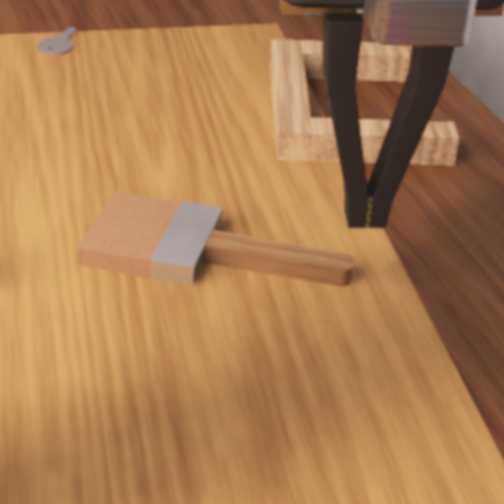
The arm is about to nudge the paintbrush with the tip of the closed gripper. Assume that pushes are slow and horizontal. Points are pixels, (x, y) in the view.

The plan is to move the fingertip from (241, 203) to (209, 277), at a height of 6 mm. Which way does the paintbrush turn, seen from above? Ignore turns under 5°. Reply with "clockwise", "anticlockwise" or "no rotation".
clockwise
